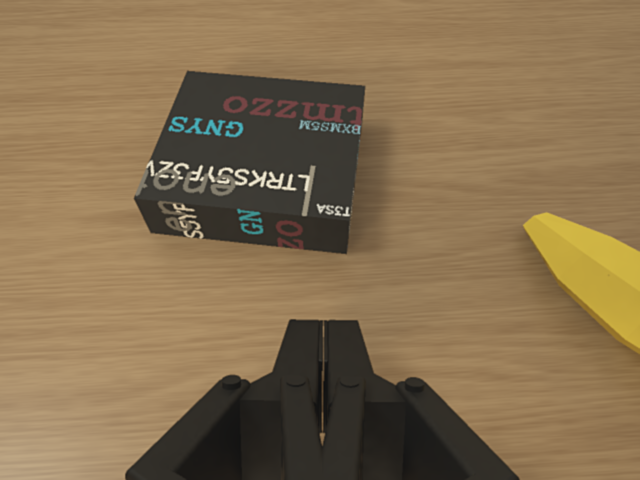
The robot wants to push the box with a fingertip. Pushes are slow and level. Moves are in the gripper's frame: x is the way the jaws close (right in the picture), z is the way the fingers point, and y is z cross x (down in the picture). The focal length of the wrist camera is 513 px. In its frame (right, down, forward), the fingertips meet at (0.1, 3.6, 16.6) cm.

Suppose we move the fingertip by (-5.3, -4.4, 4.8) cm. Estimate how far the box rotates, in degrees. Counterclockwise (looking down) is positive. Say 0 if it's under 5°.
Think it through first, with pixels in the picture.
The push goes from (323, 351) to (192, 193).
In the picture, it goes mostly up.
The center of mass is at (262, 156). Projected to the push's height, it's at (260, 146).
The push's line passes left of the center of mass.
Pushing up, left of the center of mass, turns it clockwise.
Answer: -17
